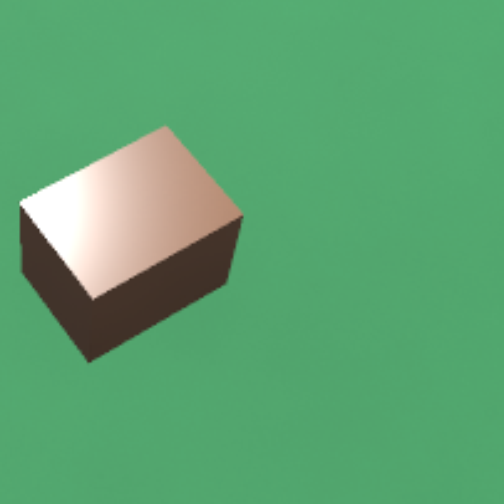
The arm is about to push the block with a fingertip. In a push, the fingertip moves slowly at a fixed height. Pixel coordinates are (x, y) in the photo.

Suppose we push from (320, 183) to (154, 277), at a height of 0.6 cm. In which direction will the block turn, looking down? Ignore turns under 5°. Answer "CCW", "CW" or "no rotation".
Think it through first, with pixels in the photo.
In the photo, it goes mostly left.
The center of mass is at (127, 244). Projected to the push's height, it's at (125, 259).
The push's line passes below the center of mass.
Pushing left, below the center of mass, turns it clockwise.
Answer: CW
